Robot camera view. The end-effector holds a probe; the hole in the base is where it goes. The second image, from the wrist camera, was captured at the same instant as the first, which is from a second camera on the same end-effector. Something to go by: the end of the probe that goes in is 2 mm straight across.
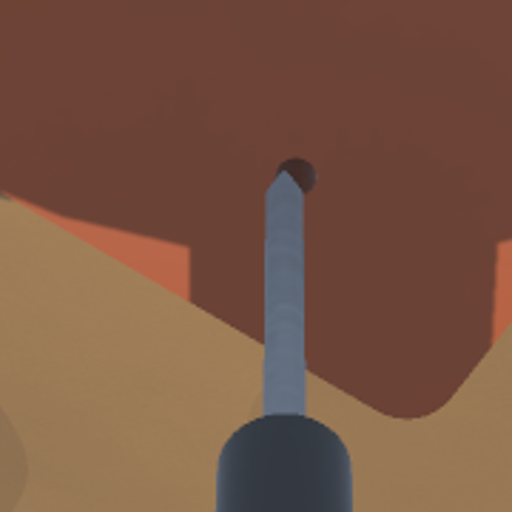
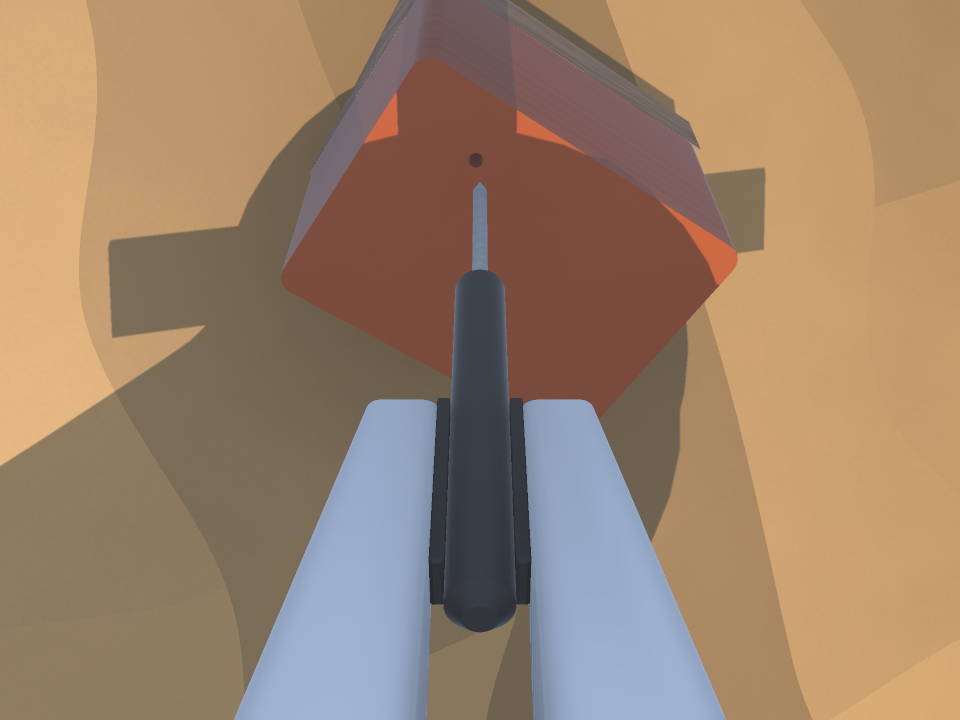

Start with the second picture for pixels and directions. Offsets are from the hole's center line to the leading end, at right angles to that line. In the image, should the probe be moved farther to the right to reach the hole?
No
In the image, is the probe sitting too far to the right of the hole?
Yes
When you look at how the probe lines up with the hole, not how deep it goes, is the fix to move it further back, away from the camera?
No
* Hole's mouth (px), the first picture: (295, 177)
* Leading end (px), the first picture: (284, 173)
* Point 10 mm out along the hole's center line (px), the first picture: (296, 259)
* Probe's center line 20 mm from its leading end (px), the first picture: (284, 351)
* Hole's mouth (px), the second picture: (475, 160)
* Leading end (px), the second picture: (479, 183)
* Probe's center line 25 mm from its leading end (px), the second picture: (479, 266)
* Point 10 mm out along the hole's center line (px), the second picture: (475, 189)
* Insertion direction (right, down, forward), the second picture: [0.00, -0.56, 0.83]
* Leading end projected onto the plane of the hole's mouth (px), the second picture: (479, 172)
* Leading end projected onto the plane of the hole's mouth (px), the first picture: (284, 144)
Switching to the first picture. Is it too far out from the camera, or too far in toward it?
Too far in toward the camera, 2.0 mm.
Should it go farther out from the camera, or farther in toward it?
Farther out from the camera, 2.0 mm.
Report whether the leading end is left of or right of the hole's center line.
Left
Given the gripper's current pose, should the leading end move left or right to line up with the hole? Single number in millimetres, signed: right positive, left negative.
0.6
